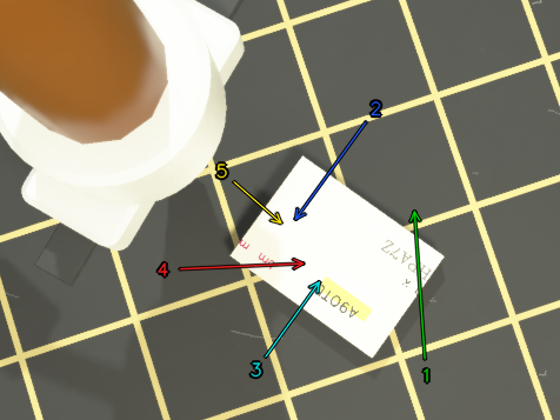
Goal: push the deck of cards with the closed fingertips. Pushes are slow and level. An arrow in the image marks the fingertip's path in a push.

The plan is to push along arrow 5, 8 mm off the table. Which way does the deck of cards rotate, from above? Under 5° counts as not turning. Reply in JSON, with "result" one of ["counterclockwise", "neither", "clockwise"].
{"result": "neither"}
